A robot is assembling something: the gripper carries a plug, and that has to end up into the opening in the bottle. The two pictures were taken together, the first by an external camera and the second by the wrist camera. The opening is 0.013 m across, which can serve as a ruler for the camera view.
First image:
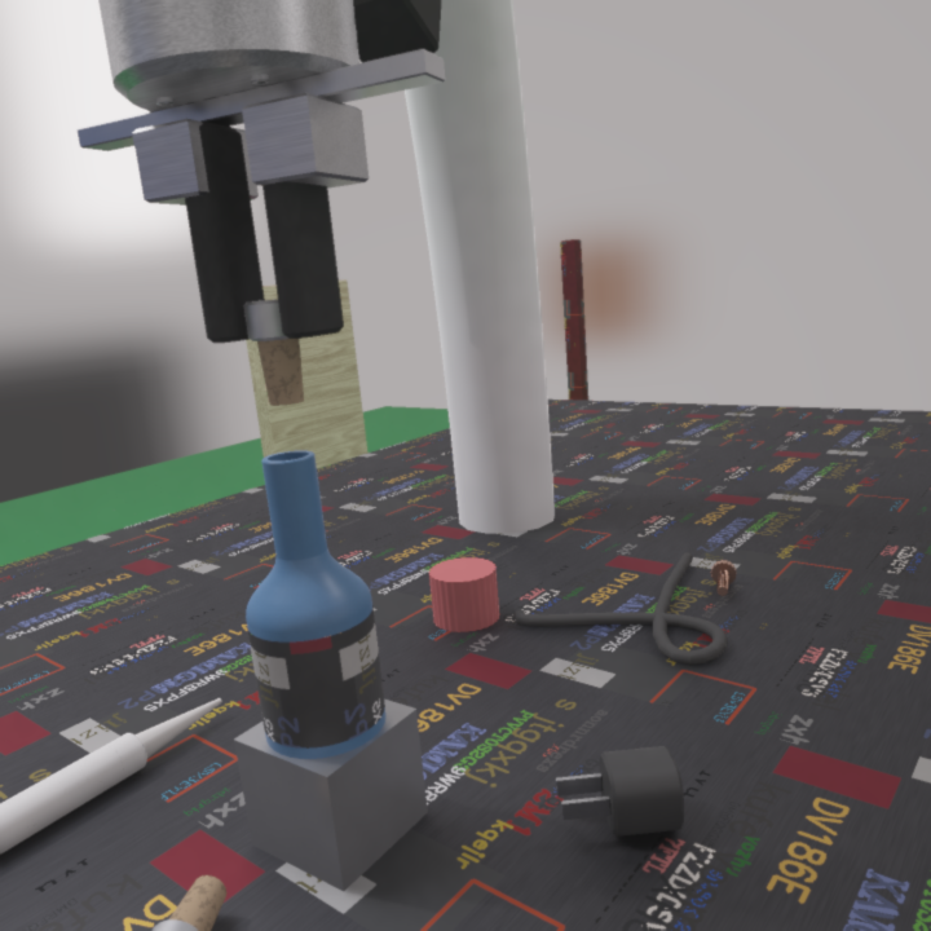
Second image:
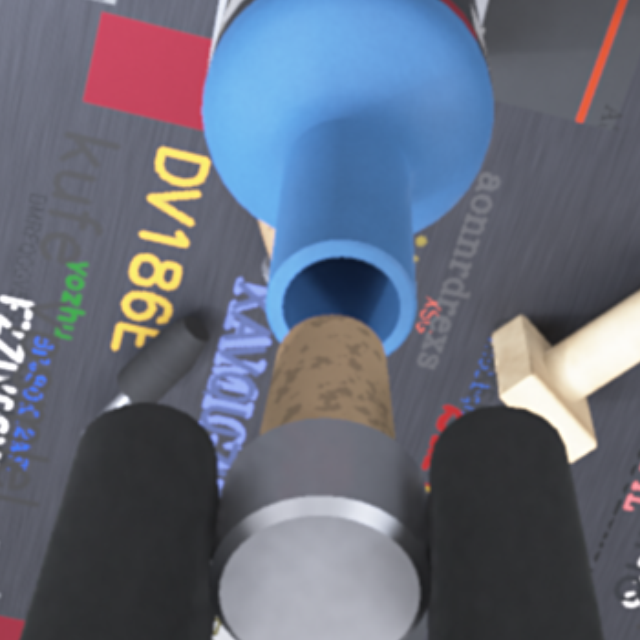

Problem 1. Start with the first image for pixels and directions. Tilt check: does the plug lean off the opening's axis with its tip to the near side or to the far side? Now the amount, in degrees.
0 degrees
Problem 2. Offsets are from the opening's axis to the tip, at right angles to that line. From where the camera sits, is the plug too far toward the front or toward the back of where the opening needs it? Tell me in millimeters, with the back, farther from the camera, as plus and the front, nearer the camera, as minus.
+3.7 mm
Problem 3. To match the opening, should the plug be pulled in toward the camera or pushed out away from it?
Pulled in
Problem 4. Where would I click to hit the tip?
(287, 402)
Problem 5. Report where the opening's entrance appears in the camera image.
(288, 456)
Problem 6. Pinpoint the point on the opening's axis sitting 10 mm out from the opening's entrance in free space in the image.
(283, 425)
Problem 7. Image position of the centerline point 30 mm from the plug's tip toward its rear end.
(273, 306)
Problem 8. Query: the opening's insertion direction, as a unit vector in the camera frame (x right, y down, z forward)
[0.09, 0.97, 0.24]
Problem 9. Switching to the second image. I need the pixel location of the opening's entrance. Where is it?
(341, 308)
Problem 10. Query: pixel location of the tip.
(331, 361)
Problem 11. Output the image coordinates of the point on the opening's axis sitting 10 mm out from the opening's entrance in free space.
(339, 359)
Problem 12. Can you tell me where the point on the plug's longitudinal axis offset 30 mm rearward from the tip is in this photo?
(320, 576)
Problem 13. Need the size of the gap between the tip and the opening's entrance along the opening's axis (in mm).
16.5 mm
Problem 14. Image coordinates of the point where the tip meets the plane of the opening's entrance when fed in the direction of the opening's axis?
(335, 275)
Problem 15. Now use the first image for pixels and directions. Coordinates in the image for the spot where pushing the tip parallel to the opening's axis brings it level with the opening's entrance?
(294, 453)
